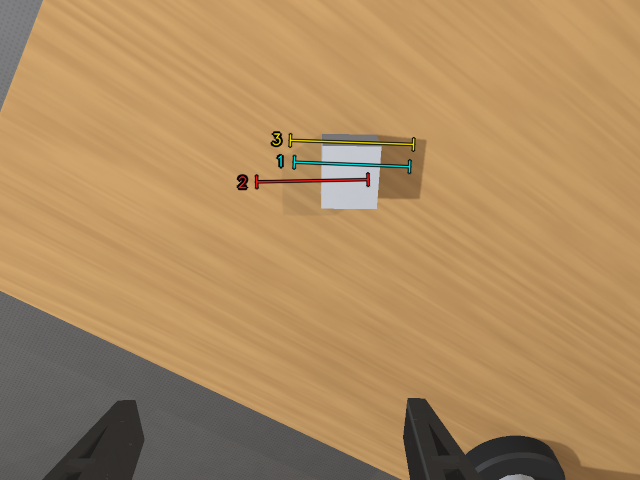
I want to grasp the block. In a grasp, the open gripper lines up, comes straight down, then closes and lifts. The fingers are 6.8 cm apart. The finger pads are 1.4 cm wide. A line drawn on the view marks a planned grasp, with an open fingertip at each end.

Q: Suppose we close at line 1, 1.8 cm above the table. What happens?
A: It's held firmly, and lifts cleanly.
